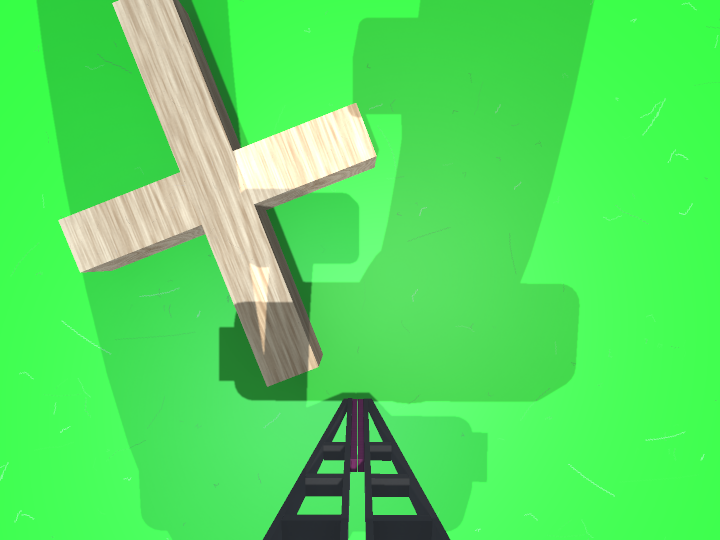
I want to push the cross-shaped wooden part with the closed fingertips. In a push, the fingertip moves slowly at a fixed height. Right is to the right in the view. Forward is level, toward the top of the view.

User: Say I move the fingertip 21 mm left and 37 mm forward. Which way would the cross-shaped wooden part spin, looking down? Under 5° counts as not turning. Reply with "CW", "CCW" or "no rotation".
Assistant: no rotation

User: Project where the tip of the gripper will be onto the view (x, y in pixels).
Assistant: (307, 317)

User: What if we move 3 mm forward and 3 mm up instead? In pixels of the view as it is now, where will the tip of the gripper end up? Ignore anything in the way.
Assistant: (357, 398)

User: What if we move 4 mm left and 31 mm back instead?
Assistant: (349, 475)
